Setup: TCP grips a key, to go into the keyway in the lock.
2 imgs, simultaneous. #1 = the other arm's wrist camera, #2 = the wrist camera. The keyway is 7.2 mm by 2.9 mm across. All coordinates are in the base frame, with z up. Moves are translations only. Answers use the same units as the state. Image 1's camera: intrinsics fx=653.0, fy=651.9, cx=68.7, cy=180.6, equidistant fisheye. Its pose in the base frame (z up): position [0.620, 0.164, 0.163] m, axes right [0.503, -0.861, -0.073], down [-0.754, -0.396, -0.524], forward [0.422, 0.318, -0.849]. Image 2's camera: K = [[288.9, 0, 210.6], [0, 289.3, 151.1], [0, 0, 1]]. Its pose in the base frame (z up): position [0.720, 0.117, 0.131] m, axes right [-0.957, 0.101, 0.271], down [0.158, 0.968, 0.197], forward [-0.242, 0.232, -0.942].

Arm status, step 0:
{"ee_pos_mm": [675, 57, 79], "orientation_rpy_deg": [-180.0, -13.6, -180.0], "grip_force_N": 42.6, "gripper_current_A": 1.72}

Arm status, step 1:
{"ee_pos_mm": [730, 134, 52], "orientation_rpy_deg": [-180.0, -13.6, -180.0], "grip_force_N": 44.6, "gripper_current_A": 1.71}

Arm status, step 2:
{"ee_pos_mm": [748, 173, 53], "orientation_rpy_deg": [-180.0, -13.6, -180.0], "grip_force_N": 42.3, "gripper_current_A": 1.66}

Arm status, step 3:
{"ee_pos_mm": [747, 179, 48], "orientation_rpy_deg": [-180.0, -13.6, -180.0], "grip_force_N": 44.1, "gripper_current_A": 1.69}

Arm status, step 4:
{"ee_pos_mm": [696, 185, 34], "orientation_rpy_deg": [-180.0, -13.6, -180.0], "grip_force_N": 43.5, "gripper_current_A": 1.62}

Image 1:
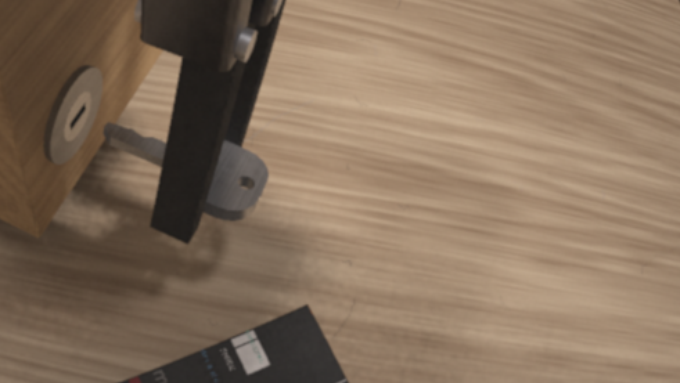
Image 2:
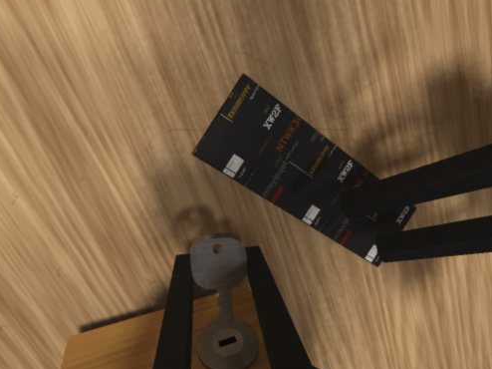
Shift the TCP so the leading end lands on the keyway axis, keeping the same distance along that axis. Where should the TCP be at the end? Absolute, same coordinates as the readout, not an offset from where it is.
[696, 185, 34]
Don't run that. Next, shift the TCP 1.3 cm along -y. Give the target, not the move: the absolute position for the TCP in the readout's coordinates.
[696, 172, 34]
